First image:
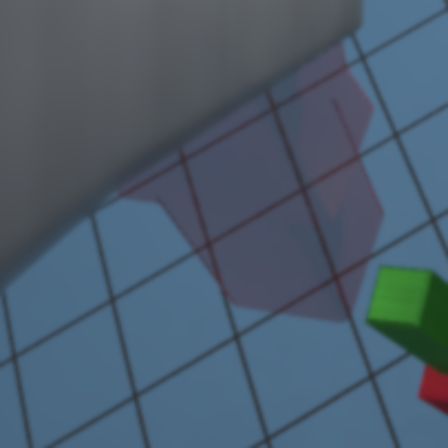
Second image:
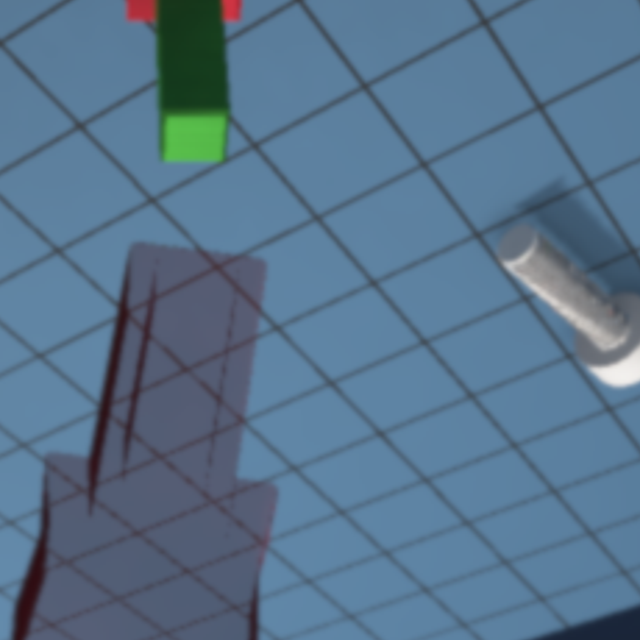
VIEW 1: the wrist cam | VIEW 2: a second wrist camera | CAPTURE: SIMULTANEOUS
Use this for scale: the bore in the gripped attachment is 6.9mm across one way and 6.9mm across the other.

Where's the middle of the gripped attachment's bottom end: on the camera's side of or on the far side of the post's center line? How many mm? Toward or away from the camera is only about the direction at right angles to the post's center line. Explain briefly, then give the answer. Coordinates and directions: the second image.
The second image: leading end at (195, 288), post at (194, 139)
The first image: leading end at (310, 257), post at (397, 294)
Let g be the gap along the axis, d the offset away from the second image's camera, and s the offset to the right in the second image
s ≈ -0.6 mm
In the second image it looks 12.3 mm out along the axis: 0.67 g + 0.74 d = 12.3
In the first image it looks 2.0 mm across the axis (down is positive): -0.85 d + 0.53 s = 2.0
Solving: g = 21.4 mm, d = -2.7 mm
Answer: camera's side, 2.7 mm

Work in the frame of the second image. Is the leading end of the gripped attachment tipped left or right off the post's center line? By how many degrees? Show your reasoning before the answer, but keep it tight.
Leading end at (195, 288)
20 mm back along its center line: (161, 492)
If it were straight, that would be at (204, 477)
The difference has a component of 44.9 px left
At about 12.62 px/mm, that's 44.9 / 12.62 = 3.6 mm
Its back end leans asin(3.6 / 20) = 10° that way, so its leading end points right
Answer: right, 10°

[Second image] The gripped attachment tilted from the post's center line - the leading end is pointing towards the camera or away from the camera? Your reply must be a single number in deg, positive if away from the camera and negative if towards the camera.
-7

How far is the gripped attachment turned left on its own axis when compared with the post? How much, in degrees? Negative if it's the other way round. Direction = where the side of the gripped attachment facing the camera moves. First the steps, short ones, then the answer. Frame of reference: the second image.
Across its leading end, its midline runs from (129, 279) to (262, 297)
Matched to the post, that would run from (129, 279) to (262, 297)
So it's rolled about 0°
Answer: 0
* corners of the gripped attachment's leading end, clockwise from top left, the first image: (274, 194), (387, 210), (349, 325), (229, 307)
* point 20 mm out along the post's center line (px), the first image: (317, 234)
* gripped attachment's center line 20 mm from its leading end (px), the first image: (251, 153)
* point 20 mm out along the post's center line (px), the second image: (202, 297)
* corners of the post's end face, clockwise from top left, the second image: (166, 116), (225, 116), (221, 161), (164, 161)
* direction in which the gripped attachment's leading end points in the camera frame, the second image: [0.17, -0.89, 0.42]
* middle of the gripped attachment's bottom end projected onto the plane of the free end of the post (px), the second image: (187, 117)
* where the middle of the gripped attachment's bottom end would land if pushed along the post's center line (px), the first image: (397, 320)
